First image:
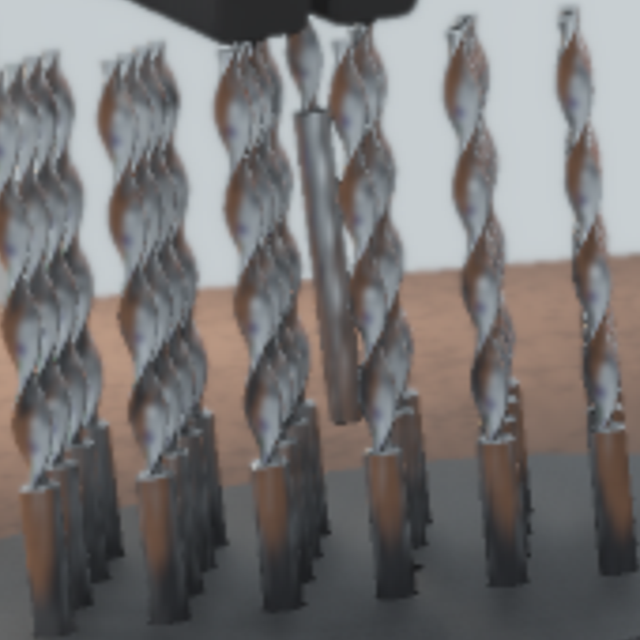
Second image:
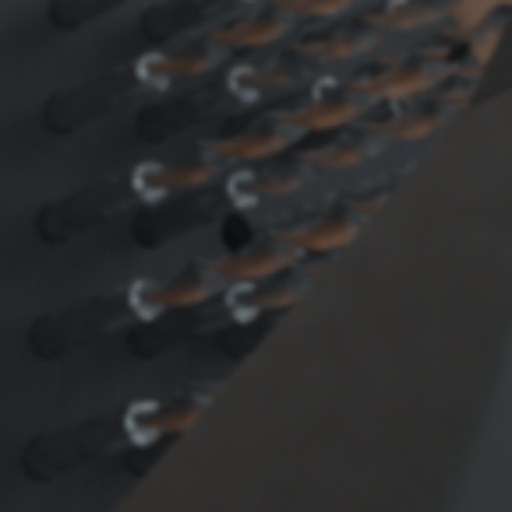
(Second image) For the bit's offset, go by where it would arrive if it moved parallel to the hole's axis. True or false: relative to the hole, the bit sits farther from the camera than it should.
False
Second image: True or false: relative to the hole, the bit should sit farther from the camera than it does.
True
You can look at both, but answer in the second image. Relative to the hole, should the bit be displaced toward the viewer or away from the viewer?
Away from the viewer
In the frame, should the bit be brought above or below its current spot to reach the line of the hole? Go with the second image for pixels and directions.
Above
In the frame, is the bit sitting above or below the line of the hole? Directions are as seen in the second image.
Below
